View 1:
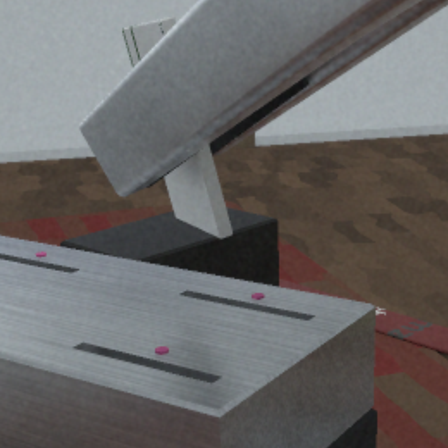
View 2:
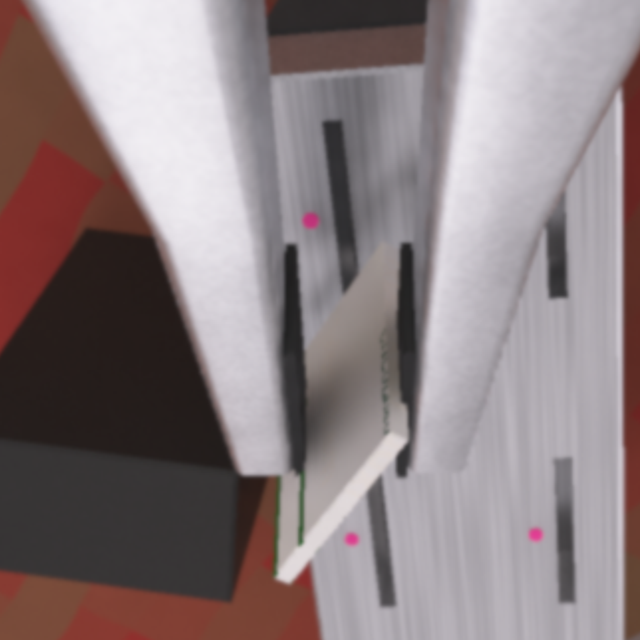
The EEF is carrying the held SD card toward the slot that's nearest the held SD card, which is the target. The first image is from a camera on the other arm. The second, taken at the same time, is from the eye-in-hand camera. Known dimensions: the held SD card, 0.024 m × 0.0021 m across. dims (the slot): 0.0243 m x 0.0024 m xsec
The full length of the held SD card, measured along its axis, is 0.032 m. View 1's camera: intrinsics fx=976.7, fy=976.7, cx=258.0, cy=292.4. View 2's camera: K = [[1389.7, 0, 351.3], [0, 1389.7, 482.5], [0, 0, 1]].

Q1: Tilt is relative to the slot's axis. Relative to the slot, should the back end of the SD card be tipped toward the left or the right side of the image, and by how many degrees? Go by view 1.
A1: Toward the right side, 13.0 degrees

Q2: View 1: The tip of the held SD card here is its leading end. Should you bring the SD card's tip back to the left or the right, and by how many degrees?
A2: The left, 13.0°

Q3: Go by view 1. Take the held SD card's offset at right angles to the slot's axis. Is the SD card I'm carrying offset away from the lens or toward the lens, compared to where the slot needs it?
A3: It's offset away from the lens.

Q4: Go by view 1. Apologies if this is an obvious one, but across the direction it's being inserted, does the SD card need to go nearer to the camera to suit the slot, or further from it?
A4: nearer

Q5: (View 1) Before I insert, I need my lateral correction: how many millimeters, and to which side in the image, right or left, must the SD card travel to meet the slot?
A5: 6 mm, right

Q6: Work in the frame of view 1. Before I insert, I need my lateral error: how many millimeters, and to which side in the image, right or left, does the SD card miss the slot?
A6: 6 mm, left

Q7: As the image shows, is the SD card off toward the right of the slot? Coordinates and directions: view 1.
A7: No

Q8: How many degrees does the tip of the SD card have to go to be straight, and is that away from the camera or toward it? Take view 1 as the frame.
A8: 2.6°, away from the camera
